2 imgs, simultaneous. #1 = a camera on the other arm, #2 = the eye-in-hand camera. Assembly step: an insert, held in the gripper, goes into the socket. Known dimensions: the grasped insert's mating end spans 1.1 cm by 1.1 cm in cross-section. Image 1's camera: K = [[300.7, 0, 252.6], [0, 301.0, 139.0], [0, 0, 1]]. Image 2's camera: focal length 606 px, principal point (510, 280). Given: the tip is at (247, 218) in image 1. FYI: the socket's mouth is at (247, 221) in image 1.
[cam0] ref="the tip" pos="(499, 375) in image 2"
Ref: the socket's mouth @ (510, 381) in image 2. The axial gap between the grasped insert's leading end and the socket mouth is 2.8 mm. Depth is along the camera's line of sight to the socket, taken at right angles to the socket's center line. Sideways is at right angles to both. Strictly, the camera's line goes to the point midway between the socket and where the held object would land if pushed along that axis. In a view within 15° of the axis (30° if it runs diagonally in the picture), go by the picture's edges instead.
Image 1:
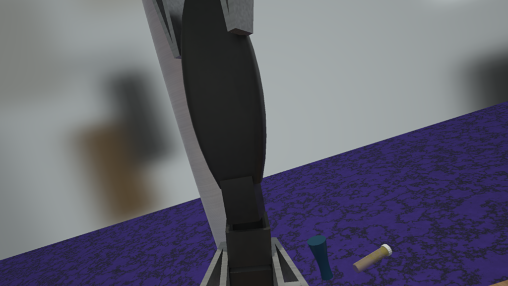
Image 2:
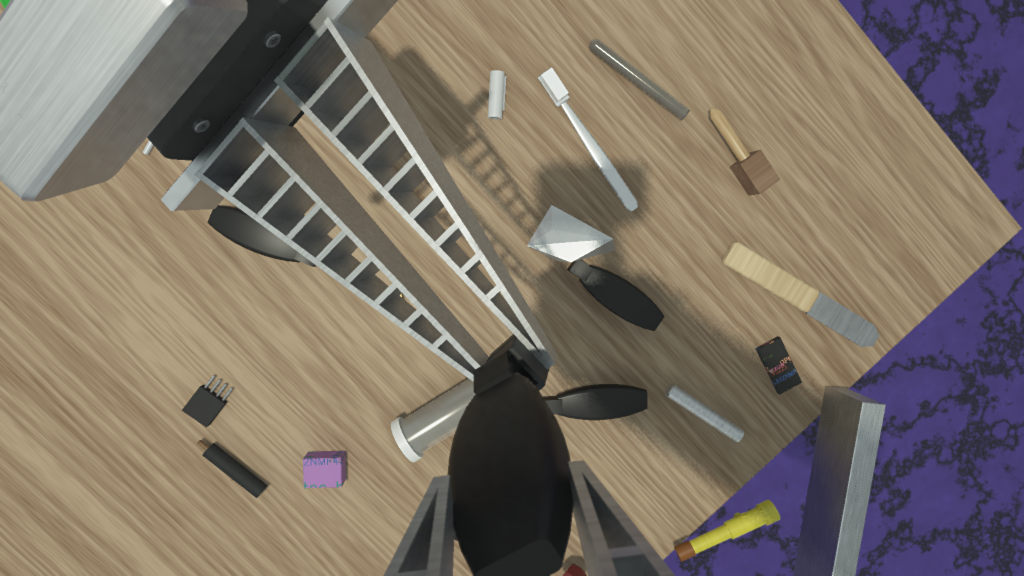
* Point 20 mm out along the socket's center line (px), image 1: (243, 166)
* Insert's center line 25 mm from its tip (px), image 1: (234, 146)
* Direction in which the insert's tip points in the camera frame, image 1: [0.18, 0.98, -0.01]
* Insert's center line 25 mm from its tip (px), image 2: (503, 416)
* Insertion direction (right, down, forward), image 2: [0.15, -0.19, 0.97]
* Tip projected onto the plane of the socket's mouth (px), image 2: (501, 372)
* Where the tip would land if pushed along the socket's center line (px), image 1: (248, 226)
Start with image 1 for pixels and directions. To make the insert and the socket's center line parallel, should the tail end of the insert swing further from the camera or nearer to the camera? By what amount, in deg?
11 degrees nearer
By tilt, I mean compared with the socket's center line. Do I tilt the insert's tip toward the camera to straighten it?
No.
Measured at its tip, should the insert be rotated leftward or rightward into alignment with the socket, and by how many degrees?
Leftward, 6°
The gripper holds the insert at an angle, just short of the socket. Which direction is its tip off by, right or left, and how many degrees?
Right, 6 degrees
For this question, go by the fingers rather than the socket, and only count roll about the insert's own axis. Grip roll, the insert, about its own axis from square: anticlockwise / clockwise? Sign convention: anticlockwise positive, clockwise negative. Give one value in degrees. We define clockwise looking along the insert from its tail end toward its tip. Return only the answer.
25
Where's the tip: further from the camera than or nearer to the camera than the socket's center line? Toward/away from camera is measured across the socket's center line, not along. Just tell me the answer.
Nearer
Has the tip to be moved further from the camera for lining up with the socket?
Yes
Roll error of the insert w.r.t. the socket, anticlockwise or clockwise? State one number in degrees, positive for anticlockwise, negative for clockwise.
-14
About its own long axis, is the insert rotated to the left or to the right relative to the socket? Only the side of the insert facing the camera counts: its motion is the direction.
Left
